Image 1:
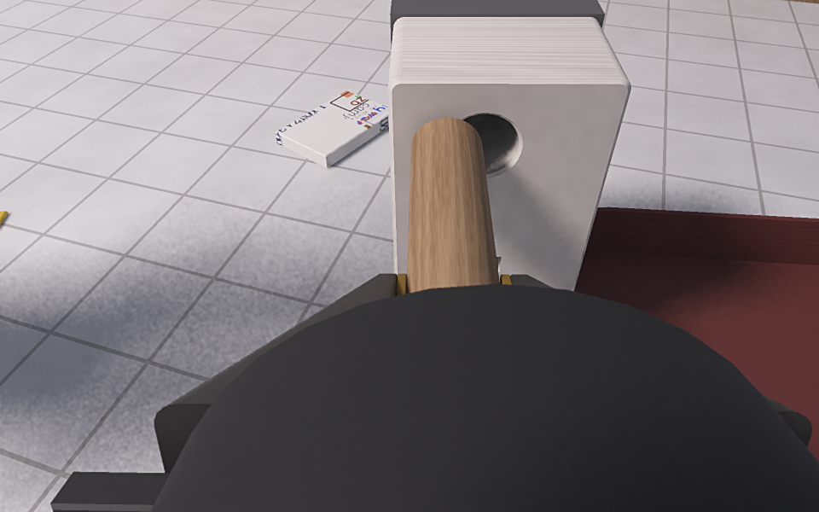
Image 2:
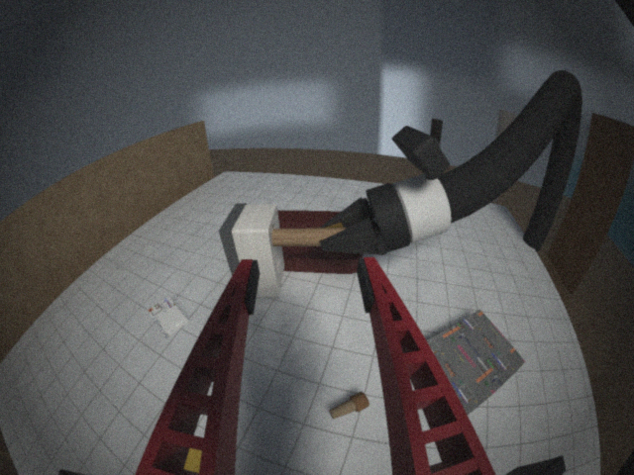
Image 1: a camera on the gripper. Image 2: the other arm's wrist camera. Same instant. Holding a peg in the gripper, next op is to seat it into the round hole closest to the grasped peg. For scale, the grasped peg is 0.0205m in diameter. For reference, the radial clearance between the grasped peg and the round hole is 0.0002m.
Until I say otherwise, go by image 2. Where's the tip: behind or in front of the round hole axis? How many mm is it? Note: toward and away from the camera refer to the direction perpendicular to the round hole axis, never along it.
In front, 9.0 mm
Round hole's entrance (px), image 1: [482, 147]
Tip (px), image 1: [446, 148]
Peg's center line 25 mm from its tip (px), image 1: [449, 204]
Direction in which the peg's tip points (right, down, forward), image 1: [0.02, -0.70, 0.71]
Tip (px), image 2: [273, 237]
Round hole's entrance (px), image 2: [273, 232]
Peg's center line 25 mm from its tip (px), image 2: [295, 237]
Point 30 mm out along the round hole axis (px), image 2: [298, 232]
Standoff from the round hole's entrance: 1.3 mm
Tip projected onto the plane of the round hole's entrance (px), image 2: [272, 237]
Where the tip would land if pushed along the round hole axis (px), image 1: [446, 146]
